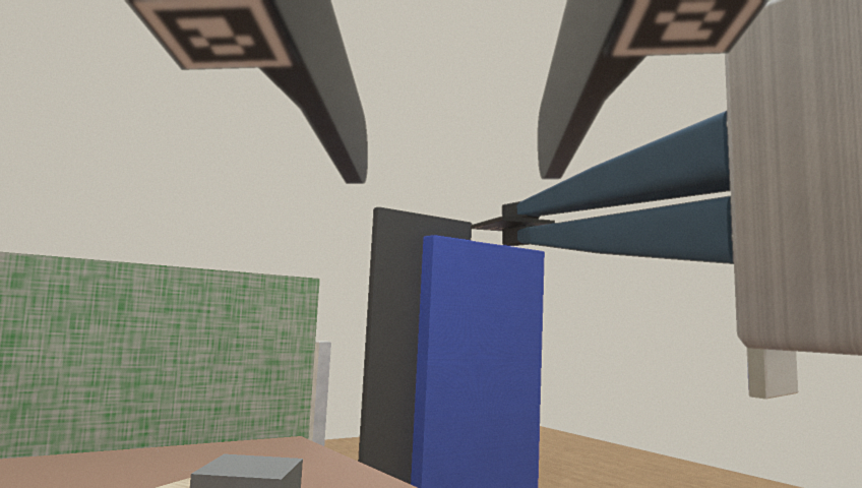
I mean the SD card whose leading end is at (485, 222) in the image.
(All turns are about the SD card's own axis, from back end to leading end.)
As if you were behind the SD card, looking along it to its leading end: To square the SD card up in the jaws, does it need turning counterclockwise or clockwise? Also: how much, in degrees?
Counterclockwise, 4 deg
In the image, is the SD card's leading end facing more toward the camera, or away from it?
Toward
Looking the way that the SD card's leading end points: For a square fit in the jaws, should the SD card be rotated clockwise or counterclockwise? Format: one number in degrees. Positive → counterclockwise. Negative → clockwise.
4
